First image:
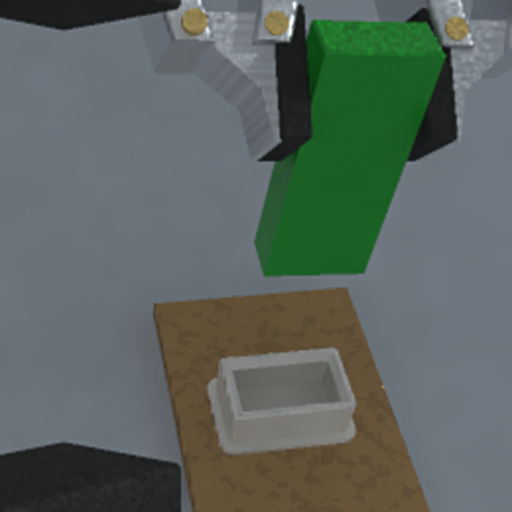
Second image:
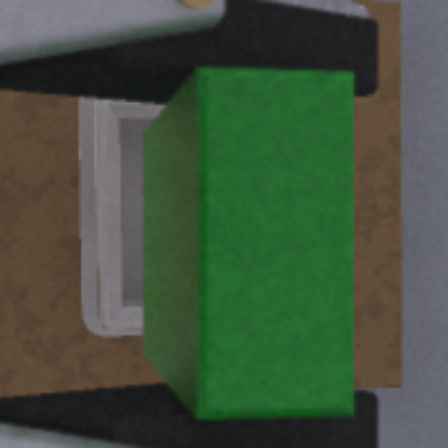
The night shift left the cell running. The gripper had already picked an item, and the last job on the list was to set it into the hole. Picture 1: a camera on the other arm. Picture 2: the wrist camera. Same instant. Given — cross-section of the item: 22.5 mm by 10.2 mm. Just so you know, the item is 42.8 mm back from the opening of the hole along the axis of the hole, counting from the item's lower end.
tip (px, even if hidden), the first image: (308, 259)
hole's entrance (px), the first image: (287, 381)
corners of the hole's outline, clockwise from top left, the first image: (232, 366), (328, 356), (342, 397), (243, 407)
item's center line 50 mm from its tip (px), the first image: (367, 72)
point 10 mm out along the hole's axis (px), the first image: (293, 356)
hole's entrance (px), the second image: (170, 212)
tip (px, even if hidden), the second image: (193, 243)
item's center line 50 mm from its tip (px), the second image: (260, 243)
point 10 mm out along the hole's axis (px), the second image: (176, 215)
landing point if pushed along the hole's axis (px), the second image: (161, 223)
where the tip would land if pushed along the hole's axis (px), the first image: (280, 378)

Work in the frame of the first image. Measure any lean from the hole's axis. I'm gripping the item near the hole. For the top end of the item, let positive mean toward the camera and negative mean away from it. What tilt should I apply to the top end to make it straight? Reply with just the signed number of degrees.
2

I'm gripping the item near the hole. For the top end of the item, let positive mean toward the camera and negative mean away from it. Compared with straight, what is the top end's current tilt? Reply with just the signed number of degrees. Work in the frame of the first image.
-2

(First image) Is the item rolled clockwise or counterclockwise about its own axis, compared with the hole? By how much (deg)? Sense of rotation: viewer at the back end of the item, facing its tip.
clockwise, 1 degree

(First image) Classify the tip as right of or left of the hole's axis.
left

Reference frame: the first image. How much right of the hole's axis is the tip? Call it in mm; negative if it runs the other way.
-1.8

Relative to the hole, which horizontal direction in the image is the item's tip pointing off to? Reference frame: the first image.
Left

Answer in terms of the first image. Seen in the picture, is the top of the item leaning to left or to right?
right

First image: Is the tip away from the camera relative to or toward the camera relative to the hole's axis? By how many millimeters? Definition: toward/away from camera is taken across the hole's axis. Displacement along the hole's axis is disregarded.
away, 0.5 mm
